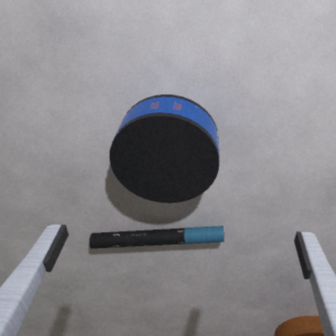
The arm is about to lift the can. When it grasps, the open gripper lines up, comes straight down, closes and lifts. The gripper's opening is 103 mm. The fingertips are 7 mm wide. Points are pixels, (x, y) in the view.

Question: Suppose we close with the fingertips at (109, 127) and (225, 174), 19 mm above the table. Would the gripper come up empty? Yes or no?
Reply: No
